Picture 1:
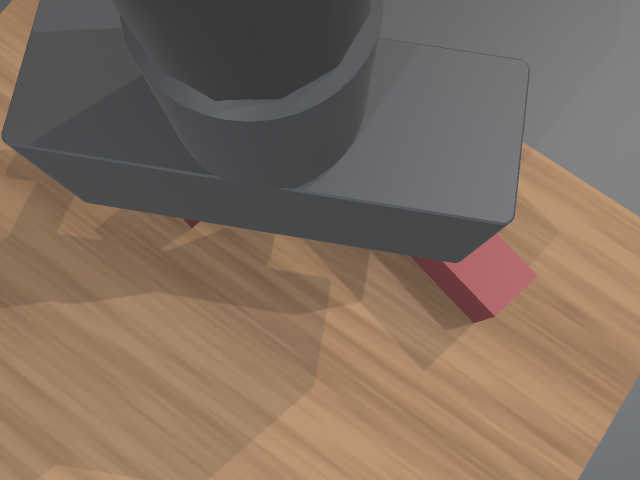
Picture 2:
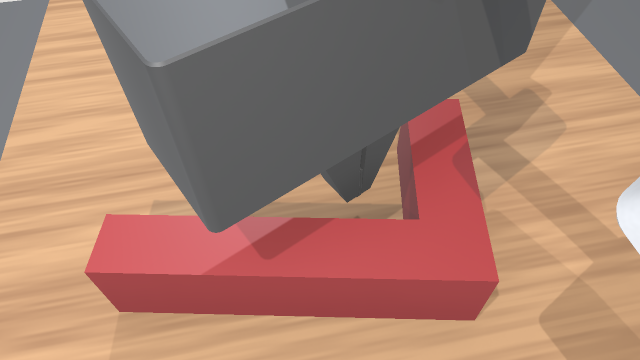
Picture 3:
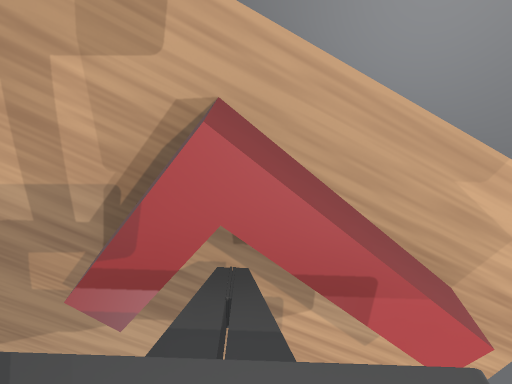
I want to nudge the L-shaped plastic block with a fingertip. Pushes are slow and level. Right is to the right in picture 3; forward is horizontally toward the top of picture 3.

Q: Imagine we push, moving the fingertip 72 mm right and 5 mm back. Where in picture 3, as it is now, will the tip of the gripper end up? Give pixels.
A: [402, 292]

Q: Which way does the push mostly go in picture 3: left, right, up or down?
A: right

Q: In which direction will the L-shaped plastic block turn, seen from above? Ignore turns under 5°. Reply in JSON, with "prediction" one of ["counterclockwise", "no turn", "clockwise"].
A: {"prediction": "counterclockwise"}

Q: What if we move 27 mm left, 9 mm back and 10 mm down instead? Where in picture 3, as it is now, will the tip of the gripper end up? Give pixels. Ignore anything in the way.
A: [177, 279]

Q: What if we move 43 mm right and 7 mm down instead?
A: [332, 271]

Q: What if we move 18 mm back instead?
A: [234, 311]

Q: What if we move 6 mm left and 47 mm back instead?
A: [223, 354]

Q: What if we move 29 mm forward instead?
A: [230, 224]
